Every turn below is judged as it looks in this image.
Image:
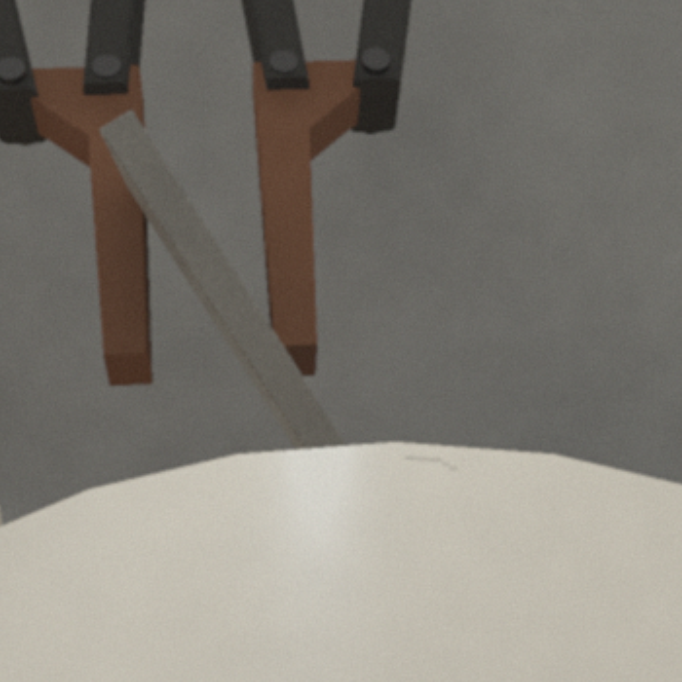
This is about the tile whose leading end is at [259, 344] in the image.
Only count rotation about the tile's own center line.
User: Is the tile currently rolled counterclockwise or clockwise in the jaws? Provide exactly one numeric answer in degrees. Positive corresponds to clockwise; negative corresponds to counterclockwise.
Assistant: -29.4
